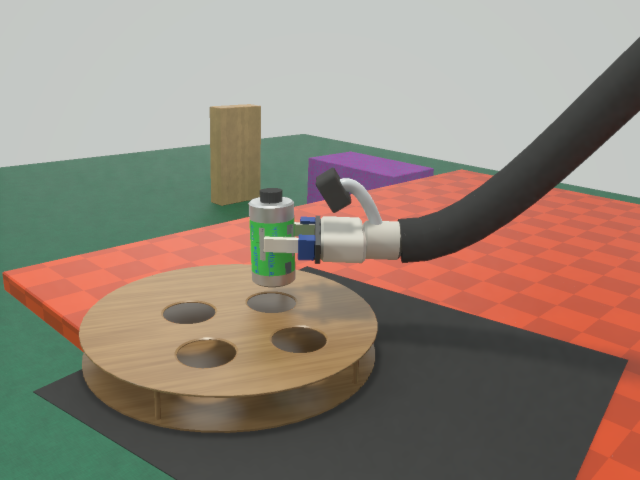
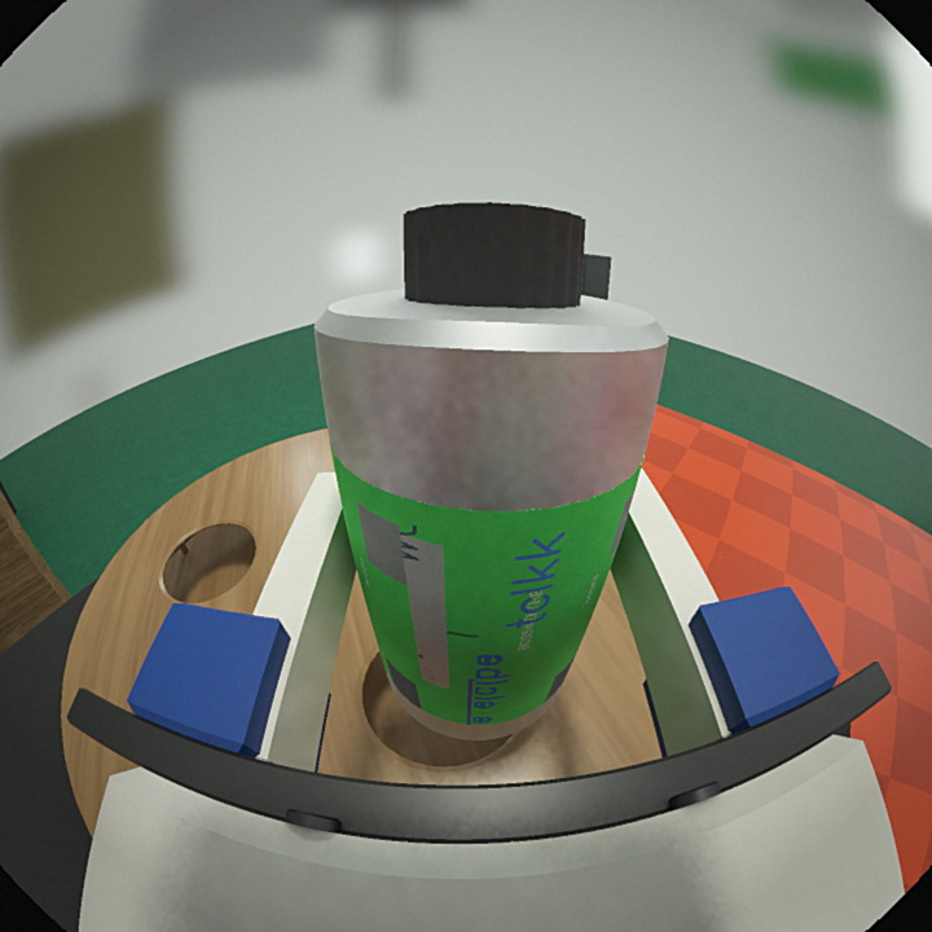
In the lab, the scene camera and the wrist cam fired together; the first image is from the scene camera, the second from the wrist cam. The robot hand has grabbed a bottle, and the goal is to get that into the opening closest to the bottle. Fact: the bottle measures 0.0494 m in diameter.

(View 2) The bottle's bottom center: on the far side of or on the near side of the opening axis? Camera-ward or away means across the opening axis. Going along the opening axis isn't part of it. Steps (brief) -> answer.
View 2: bottom at [476, 662], opening at [443, 687]
View 1: bottom at [273, 279], opening at [271, 301]
Let g be the gap along the axis, d the offset away from view 2's camera, and s the offset to the right in view 2
s ≈ 10.4 mm
In view 2 it looks 6.2 mm out along the axis: 0.39 g + 0.91 d - 0.09 s = 6.2
In view 1 it looks 24.7 mm out along the axis: 0.91 g + 0.01 d + 0.41 s = 24.7
Solving: g = 22.5 mm, d = -1.8 mm
Answer: Near side
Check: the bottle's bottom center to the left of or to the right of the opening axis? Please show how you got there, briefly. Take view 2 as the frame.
Bottom at [476, 662], opening at [443, 687]
Gap along the axis ≈ 22.4 mm
Pushed straight in, it lands at [475, 691]
Its miss has a component of 31.6 px right
Scale that way ≈ 3.04 px/mm
Offset = 31.6 / 3.04 = 10.4 mm
Answer: Right
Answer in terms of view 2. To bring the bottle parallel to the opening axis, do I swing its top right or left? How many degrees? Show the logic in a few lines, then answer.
Bottom at [476, 662]
50 mm back along its center line: [483, 530]
If it were straight, that would be at [478, 539]
The difference has a component of 5.8 px right
At about 5.3 px/mm, that's 5.8 / 5.3 = 1.1 mm
Its top leans asin(1.1 / 50) = 1° that way, so its bottom points left
Answer: Left, 1°
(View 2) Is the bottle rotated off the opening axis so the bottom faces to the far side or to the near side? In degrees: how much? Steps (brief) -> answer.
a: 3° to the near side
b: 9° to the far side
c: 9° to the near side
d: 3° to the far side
Bottom at [476, 662]
50 mm back along its center line: [483, 530]
If it were straight, that would be at [478, 539]
The difference has a component of 8.6 px to the far side
At about 3.69 px/mm, that's 8.6 / 3.69 = 2.3 mm
Its top leans asin(2.3 / 50) = 3° that way, so its bottom points to the near side
Answer: a
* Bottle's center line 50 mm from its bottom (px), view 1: [272, 237]
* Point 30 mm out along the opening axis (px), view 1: [272, 277]
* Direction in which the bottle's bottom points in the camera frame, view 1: [0.01, 0.95, 0.30]
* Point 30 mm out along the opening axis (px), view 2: [437, 645]
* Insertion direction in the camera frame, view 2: [0.01, 0.83, 0.55]
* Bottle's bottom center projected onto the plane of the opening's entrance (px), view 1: [273, 298]
